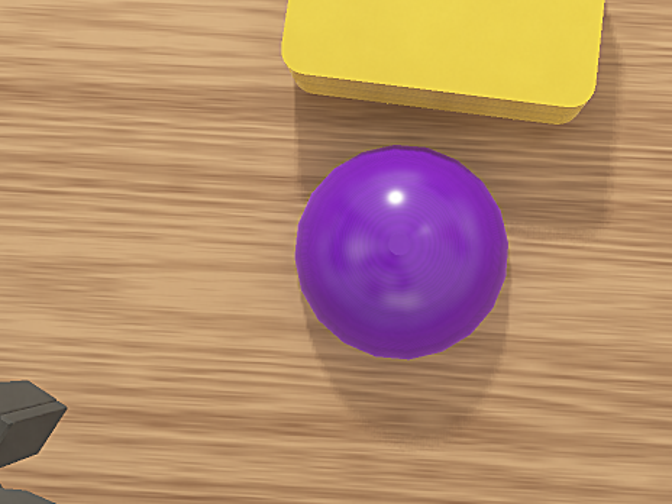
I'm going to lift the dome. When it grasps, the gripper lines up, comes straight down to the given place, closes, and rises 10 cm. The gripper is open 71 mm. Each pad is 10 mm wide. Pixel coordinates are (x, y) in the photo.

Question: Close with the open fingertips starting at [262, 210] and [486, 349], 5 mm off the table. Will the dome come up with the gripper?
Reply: Yes.
